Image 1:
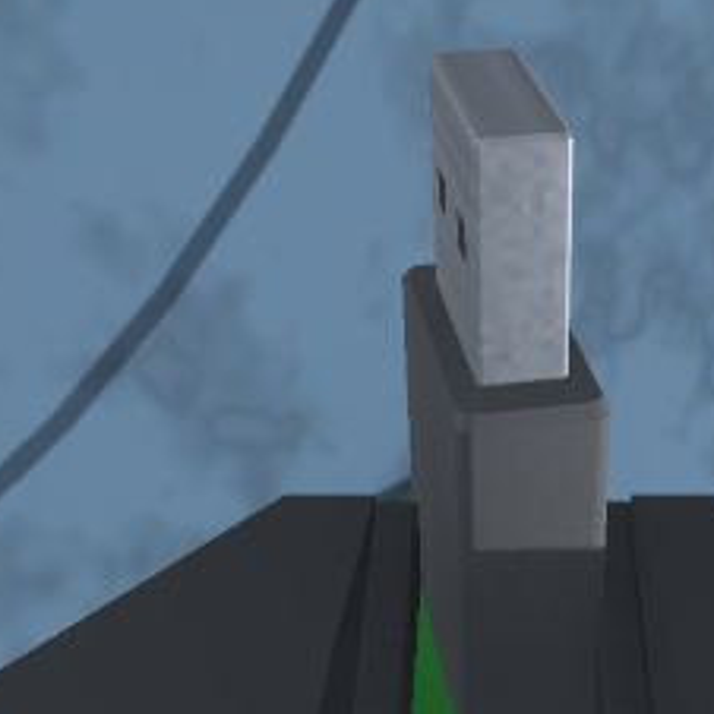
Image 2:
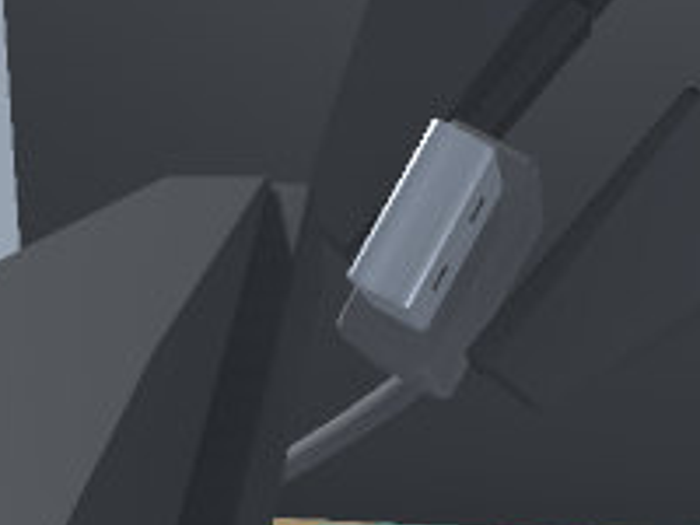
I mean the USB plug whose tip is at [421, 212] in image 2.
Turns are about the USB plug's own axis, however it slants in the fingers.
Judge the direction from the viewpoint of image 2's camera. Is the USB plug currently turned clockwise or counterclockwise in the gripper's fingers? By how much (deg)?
Counterclockwise, 12°
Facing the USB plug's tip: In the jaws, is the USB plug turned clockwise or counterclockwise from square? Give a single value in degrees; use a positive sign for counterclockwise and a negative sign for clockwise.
12
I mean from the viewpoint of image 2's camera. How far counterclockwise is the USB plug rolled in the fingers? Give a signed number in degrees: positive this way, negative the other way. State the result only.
12
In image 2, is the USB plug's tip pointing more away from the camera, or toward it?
Toward
